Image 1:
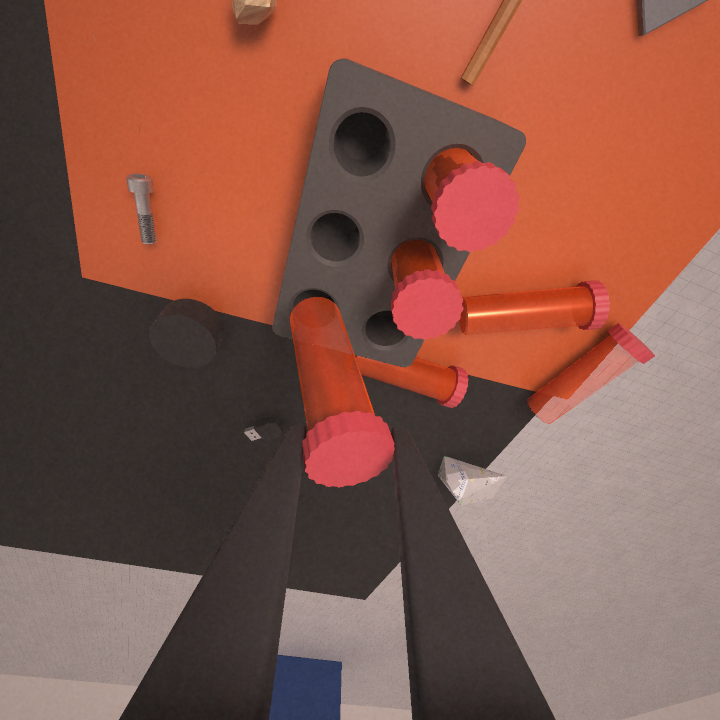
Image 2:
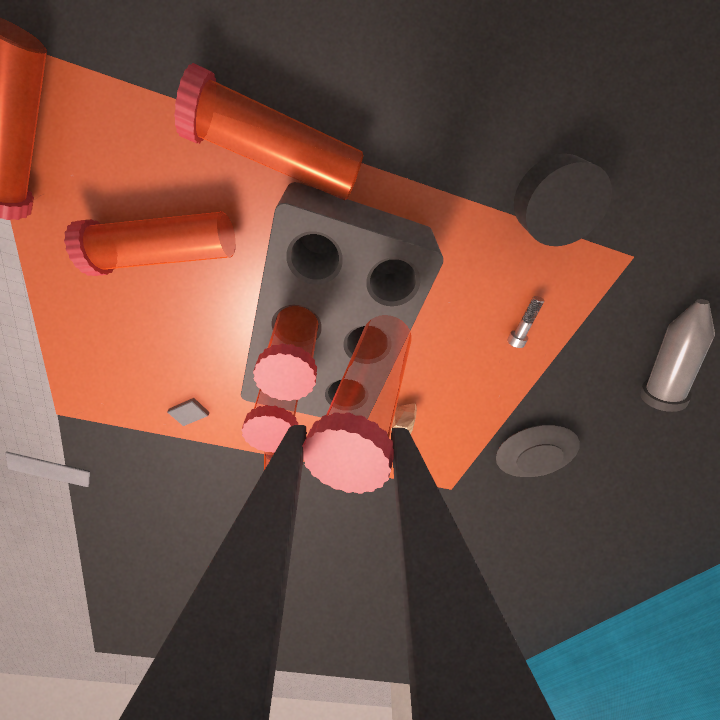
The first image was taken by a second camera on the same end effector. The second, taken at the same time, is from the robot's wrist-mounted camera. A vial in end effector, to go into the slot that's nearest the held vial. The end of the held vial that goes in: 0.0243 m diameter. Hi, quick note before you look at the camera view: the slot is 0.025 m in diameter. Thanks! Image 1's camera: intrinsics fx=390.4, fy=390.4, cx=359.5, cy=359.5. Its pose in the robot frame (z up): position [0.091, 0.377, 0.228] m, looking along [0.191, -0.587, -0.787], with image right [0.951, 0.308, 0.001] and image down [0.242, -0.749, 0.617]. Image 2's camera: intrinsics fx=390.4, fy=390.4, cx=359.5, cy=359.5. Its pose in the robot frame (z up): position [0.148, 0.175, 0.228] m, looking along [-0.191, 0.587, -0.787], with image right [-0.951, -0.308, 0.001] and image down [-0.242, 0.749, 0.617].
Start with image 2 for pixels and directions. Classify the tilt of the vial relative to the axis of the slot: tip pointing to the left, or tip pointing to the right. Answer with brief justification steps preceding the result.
Tip at (387, 335)
50 mm back along its center line: (366, 399)
If it were straight, that would be at (394, 407)
The difference has a component of 26.9 px to the left
At about 2.52 px/mm, that's 26.9 / 2.52 = 10.7 mm
Its tail end leans asin(10.7 / 50) = 12° that way, so its tip points to the right
Final answer: Right

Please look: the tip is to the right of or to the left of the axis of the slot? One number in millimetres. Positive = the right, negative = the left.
-6.3

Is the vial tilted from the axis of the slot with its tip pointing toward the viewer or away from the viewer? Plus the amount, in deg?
Away, 5°

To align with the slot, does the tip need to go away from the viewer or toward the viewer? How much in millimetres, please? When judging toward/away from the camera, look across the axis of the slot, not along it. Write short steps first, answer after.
Image 2: tip at (387, 335), slot at (393, 282)
Image 1: tip at (315, 317), slot at (314, 311)
Let g be the gap along the axis, d the offset away from image 2's camera, and s the offset to the right in image 2
s ≈ -6.3 mm
In image 2 it looks 25.2 mm out along the axis: 0.46 g + 0.89 d + 0.03 s = 25.2
In image 1 it looks 3.0 mm out along the axis: 0.52 g - 0.79 d + 0.31 s = 3.0
Solving: g = 29.6 mm, d = 13.2 mm
Final answer: Toward, 13.2 mm
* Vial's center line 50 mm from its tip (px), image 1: (333, 390)
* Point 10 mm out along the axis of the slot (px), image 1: (312, 320)
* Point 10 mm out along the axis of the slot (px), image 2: (394, 291)
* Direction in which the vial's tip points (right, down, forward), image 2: [0.22, -0.56, 0.80]
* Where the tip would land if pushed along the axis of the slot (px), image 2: (384, 305)
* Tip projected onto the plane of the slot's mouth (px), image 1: (320, 288)

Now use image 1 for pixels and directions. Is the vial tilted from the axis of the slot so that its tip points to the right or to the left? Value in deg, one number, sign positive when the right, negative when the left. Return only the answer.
-13
